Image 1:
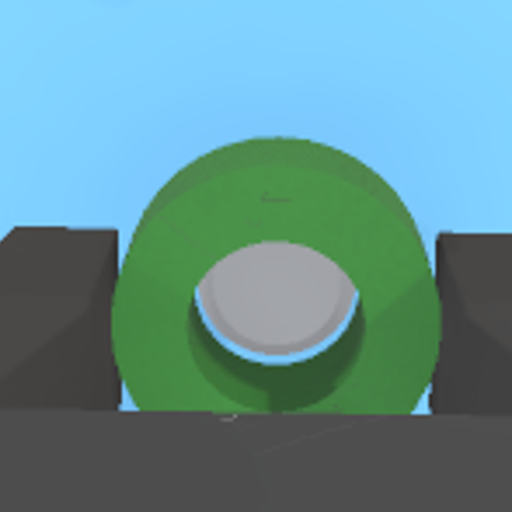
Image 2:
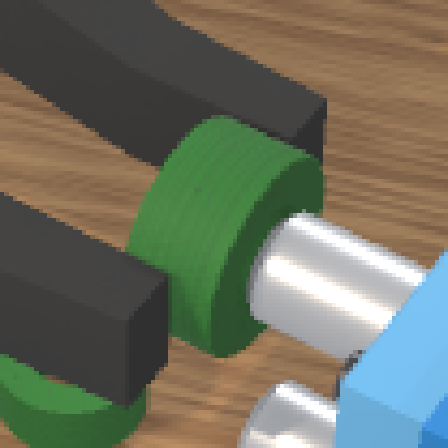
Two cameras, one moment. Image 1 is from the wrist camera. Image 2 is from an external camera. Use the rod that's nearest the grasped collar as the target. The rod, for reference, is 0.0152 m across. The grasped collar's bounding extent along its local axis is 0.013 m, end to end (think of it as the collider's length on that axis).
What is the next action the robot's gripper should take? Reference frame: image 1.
It's lined up and straight, so slide it straight on.
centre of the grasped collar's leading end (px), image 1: [276, 286]
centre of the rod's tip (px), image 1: [276, 284]
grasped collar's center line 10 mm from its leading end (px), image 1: [276, 317]
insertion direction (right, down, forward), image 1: [0.00, -0.32, 0.95]
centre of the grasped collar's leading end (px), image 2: [268, 259]
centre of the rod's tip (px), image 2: [271, 261]
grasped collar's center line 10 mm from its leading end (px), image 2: [202, 228]
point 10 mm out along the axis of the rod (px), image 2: [206, 229]
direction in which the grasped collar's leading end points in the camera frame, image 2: [0.85, 0.43, -0.31]
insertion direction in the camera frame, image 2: [0.85, 0.43, -0.31]
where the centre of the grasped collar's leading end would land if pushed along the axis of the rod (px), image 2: [271, 261]
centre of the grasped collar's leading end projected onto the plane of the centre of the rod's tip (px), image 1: [276, 284]

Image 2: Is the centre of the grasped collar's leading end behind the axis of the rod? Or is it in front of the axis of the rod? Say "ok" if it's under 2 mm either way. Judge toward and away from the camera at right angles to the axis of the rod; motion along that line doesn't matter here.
ok
